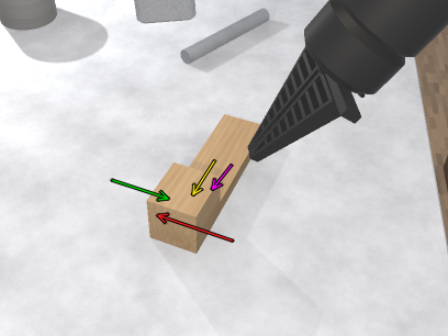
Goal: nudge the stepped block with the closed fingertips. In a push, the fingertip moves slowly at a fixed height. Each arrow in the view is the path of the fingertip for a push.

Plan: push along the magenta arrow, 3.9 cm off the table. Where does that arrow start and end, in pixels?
From [231, 165] to [212, 188]

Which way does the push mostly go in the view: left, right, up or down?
down

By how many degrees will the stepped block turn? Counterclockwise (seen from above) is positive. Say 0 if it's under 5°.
-8
